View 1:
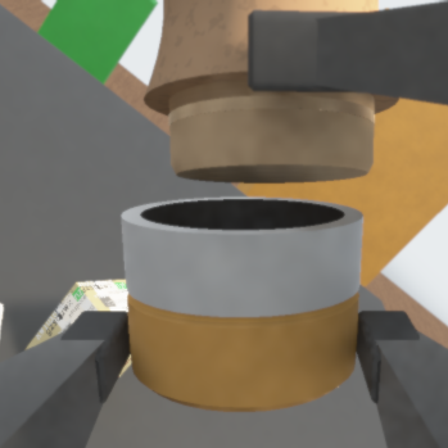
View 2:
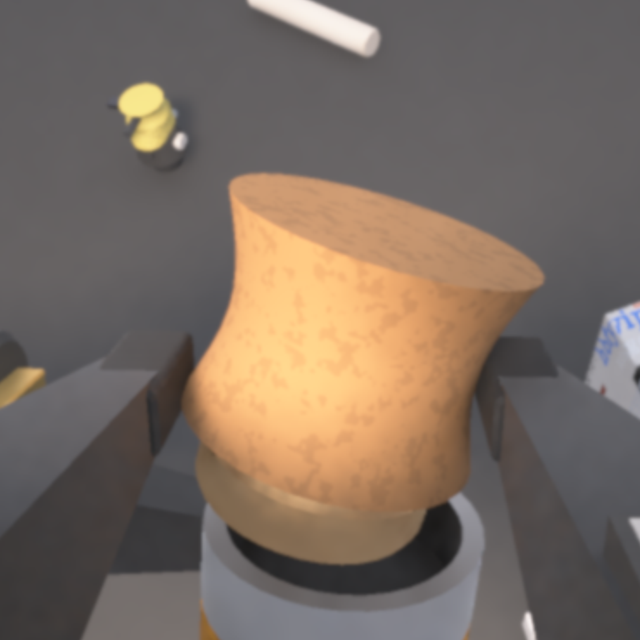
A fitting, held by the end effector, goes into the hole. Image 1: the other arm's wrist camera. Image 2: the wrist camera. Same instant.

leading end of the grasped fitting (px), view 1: [272, 175]
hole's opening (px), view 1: [243, 212]
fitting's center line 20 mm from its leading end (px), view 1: [270, 19]
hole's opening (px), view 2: [345, 517]
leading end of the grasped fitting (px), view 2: [308, 491]
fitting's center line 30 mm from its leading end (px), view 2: [381, 250]
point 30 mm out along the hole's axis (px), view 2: [368, 286]
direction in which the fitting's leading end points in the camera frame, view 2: [-0.28, 0.90, 0.32]
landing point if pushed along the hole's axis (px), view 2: [305, 532]
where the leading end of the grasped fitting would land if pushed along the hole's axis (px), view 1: [271, 217]
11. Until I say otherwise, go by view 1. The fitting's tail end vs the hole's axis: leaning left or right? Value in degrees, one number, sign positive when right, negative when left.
-1
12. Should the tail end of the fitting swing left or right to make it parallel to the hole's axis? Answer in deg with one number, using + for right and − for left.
1
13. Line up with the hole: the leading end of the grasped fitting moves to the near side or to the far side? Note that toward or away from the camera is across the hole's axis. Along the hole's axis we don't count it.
far side
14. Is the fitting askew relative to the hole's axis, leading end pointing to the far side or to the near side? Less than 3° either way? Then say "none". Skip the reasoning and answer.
near side
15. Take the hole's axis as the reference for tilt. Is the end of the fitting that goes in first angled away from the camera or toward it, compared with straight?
toward
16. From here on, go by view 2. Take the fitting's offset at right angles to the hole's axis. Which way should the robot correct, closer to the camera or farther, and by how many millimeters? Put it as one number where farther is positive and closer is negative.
+3.9 mm
